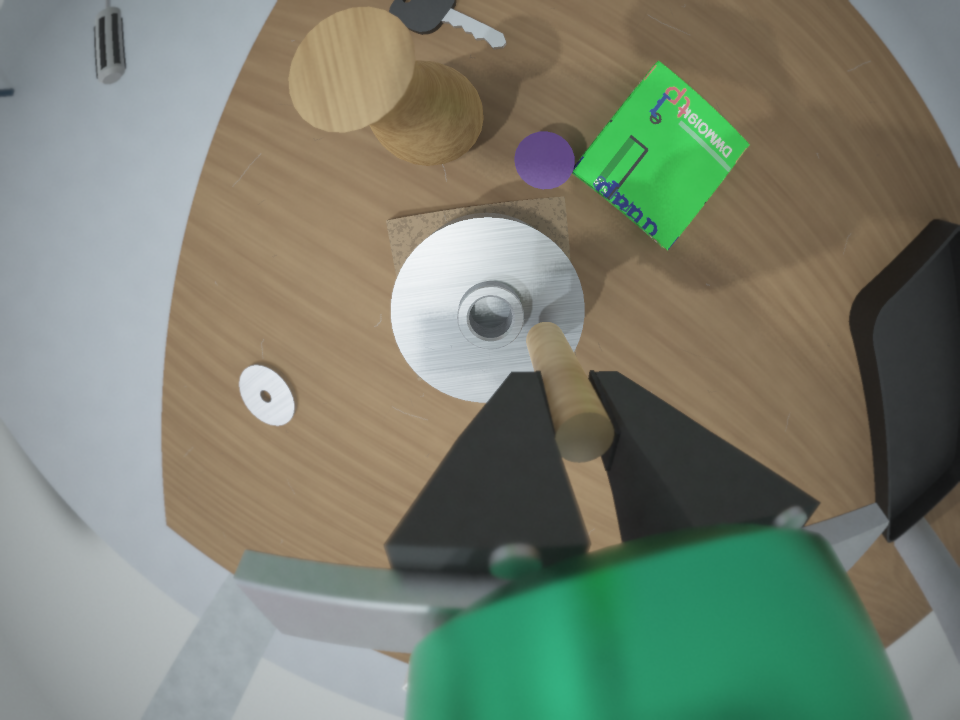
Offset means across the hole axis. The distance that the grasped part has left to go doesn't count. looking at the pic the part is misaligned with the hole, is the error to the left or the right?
to the right

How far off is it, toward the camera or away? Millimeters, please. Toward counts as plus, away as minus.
-11 mm
